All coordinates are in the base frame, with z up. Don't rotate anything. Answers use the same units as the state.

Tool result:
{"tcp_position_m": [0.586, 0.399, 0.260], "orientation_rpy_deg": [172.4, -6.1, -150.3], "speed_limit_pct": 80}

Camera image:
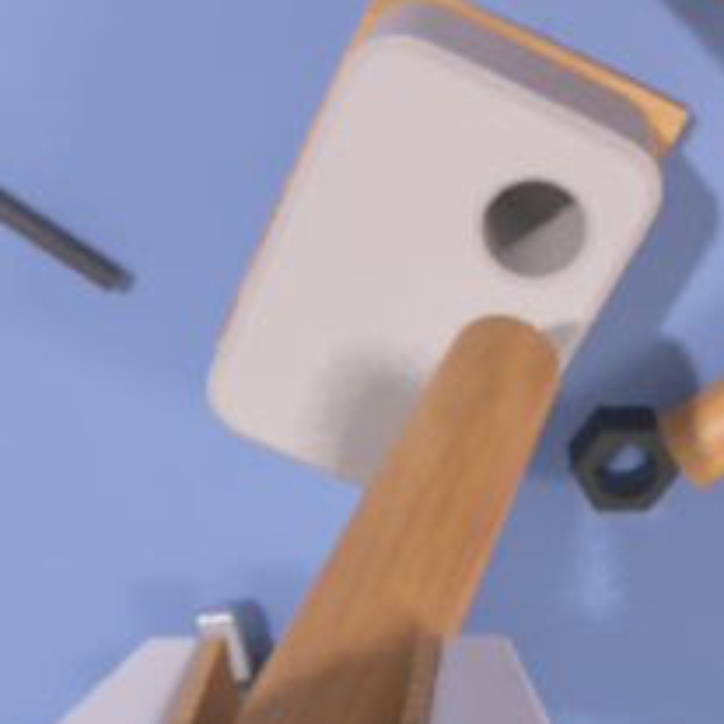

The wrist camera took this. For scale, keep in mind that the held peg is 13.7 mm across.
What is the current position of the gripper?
[0.586, 0.399, 0.260]

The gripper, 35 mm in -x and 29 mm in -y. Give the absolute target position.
[0.551, 0.370, 0.260]
